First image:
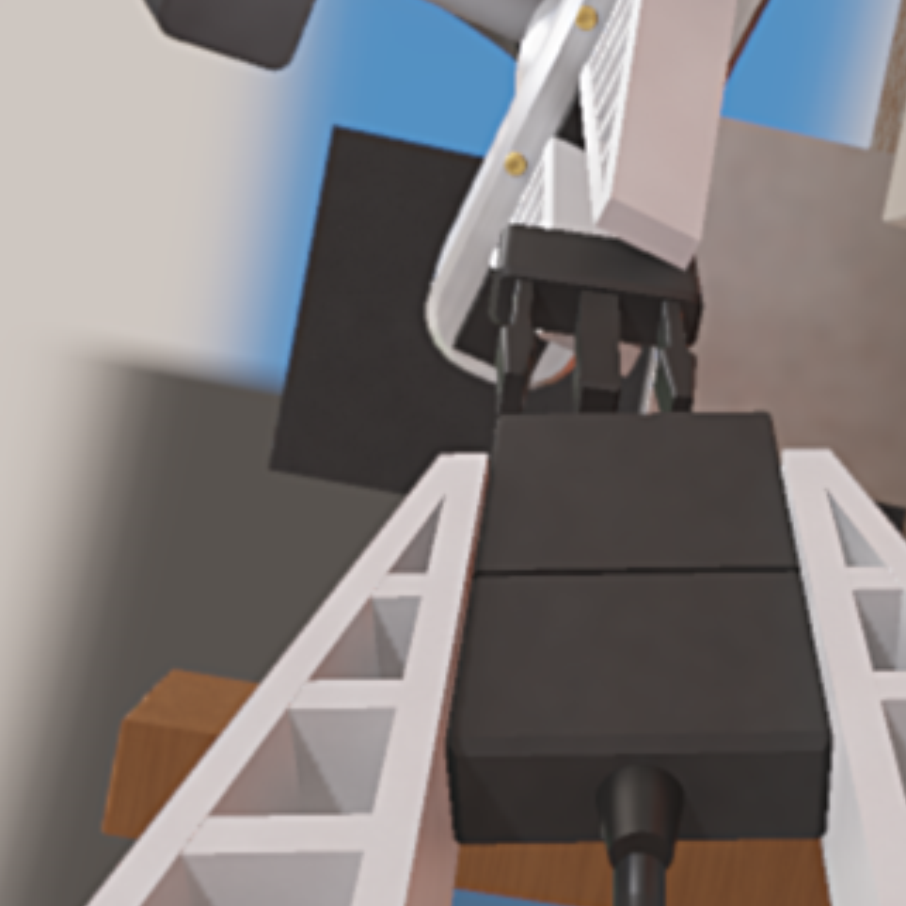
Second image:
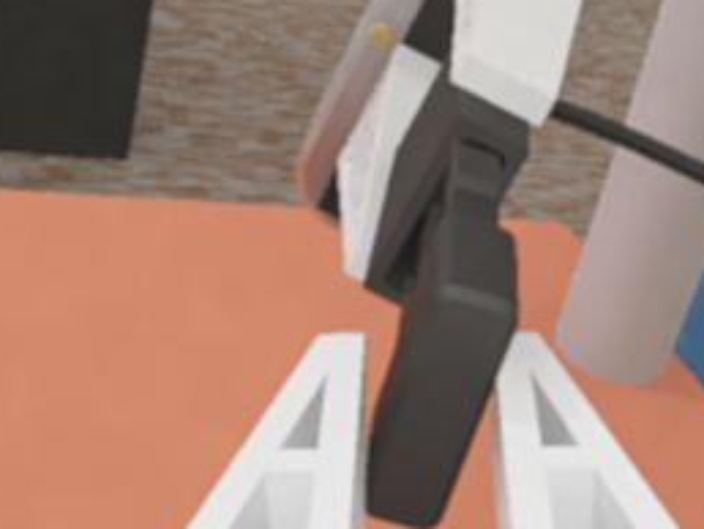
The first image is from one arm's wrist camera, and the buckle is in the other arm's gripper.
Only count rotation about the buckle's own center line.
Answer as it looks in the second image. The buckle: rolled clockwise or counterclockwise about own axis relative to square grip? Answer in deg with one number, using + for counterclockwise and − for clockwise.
-18
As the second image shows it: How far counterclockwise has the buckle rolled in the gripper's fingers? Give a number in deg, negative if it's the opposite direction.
-18
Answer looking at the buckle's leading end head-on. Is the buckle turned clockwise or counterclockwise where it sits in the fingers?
counterclockwise
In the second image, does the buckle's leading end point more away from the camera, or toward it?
away
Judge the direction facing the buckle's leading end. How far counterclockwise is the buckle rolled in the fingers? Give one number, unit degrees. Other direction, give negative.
18
